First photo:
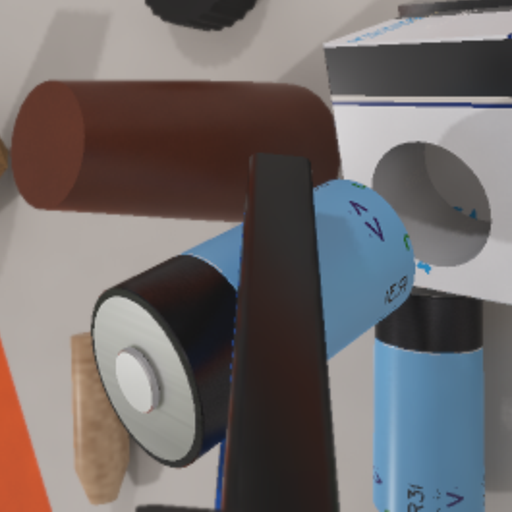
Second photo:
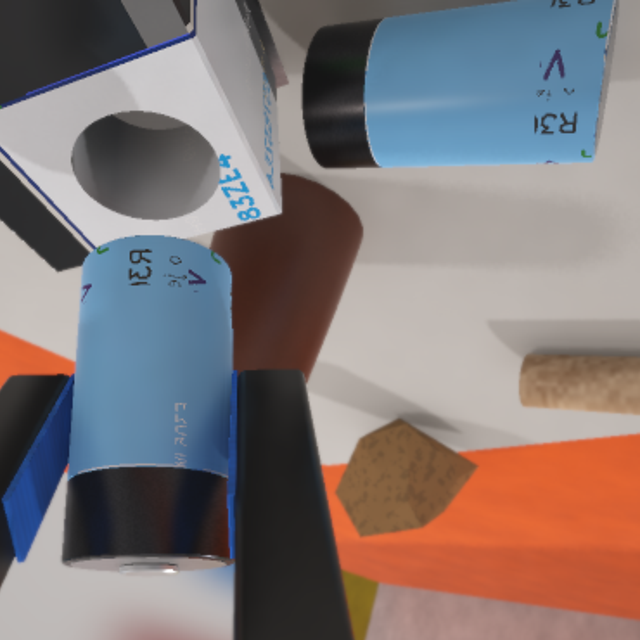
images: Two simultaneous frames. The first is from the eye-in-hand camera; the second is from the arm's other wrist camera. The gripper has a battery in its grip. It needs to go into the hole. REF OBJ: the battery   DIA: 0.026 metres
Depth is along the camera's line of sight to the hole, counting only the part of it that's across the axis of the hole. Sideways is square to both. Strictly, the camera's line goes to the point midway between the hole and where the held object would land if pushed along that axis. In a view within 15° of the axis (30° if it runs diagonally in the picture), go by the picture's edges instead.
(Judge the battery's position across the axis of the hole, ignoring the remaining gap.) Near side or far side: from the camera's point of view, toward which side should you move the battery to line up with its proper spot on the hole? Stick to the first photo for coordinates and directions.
Near side

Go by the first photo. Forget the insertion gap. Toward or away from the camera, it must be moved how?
Toward the camera

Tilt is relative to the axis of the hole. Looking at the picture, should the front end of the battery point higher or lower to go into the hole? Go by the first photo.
higher

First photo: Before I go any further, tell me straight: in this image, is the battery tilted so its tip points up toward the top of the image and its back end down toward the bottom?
No

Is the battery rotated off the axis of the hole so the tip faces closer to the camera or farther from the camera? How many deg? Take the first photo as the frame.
3 deg closer
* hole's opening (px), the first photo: (428, 204)
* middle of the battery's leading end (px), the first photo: (357, 245)
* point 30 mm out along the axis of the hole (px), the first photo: (348, 268)
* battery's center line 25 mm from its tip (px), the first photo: (265, 301)
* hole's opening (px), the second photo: (147, 171)
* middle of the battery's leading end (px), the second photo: (157, 275)
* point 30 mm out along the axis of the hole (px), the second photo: (138, 311)
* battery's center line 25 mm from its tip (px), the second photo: (154, 409)
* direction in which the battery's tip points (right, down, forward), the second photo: [-0.02, -0.95, 0.32]
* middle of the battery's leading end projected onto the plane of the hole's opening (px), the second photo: (161, 186)
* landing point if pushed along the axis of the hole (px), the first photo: (409, 205)

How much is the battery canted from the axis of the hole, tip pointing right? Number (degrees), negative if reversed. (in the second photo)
-1
